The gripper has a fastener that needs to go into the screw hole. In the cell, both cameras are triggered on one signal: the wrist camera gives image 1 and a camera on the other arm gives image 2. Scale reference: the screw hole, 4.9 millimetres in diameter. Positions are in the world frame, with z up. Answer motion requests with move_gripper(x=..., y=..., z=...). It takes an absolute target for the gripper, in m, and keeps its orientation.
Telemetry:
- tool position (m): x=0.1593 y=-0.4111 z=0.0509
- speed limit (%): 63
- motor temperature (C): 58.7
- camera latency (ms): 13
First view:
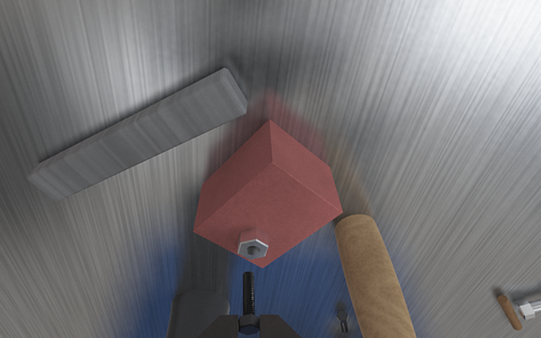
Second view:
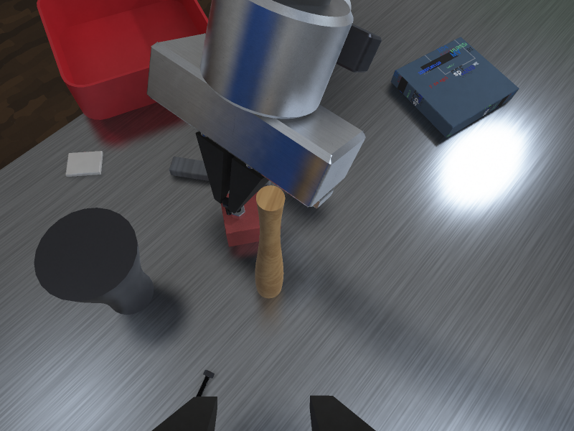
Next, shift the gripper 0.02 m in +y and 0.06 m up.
move_gripper(x=0.1593, y=-0.3911, z=0.1109)
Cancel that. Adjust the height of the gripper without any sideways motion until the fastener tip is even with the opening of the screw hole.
move_gripper(x=0.1593, y=-0.4111, z=0.0466)
